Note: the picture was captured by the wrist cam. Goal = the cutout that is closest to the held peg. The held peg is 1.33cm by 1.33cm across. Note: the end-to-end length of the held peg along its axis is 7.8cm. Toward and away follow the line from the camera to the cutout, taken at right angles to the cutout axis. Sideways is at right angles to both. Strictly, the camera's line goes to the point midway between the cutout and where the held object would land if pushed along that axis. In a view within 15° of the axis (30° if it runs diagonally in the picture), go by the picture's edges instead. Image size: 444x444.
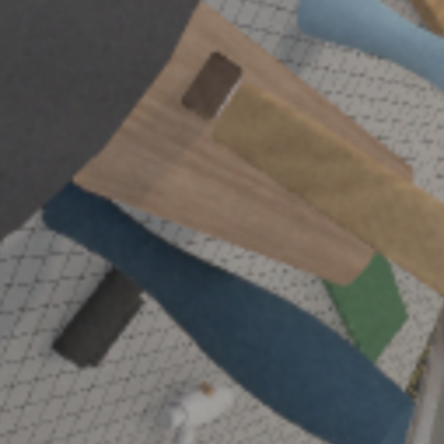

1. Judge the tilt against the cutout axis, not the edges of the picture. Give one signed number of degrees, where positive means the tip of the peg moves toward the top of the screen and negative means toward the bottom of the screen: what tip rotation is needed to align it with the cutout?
-3

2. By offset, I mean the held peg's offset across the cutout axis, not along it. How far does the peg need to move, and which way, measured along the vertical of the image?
2.0 mm toward the top

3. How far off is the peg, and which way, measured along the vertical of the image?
2.0 mm toward the bottom

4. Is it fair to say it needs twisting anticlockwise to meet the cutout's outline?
No
